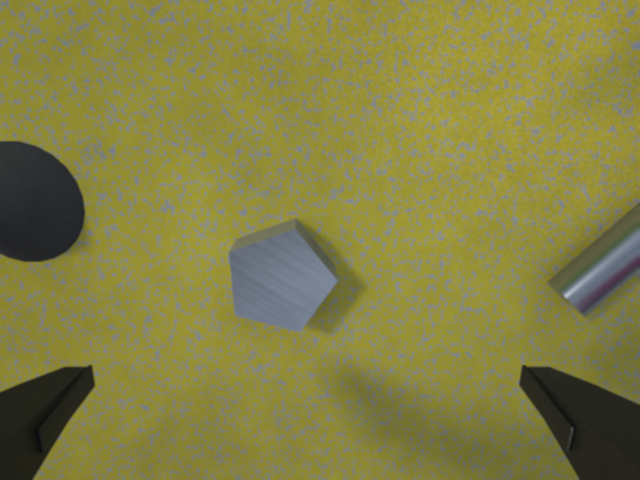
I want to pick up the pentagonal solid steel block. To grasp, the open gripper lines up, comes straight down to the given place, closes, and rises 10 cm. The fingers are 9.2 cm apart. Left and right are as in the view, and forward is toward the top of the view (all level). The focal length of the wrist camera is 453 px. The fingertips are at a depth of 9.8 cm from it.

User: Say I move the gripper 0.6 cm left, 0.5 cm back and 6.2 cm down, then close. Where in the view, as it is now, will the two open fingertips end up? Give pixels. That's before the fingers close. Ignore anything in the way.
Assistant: (159, 283) and (423, 284)

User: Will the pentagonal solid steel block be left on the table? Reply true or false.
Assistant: false

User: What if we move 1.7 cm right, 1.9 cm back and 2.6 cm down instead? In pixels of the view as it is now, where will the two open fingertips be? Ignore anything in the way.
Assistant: (206, 380) and (529, 379)
